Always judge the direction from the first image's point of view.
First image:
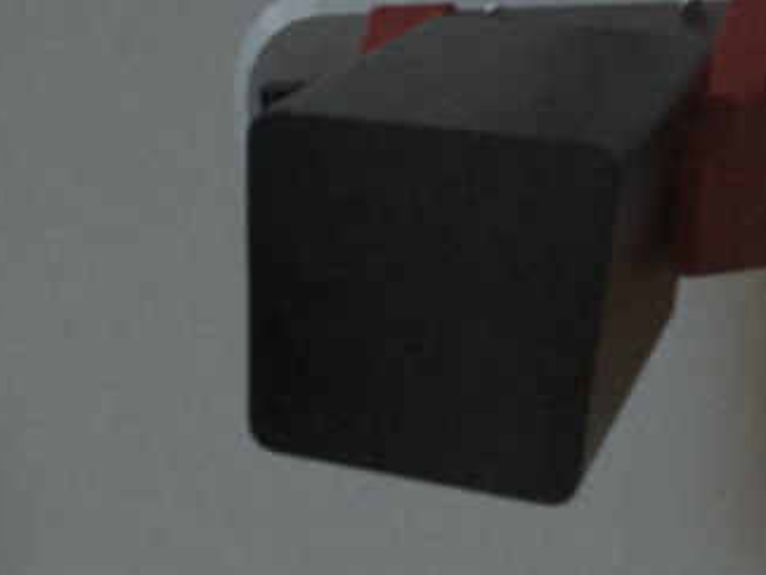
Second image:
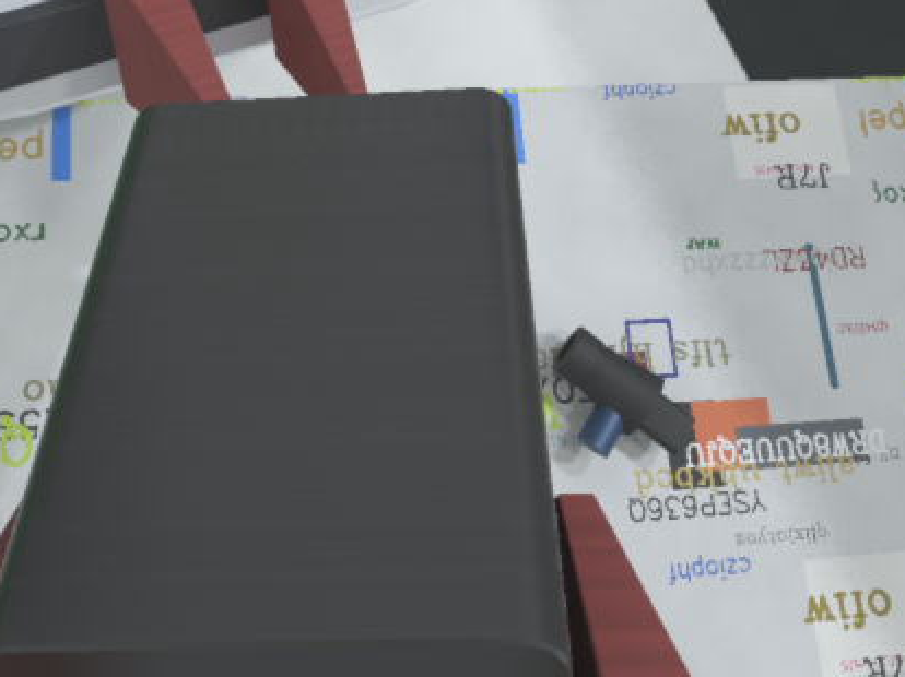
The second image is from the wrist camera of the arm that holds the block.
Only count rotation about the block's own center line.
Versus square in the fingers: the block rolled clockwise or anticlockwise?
Clockwise
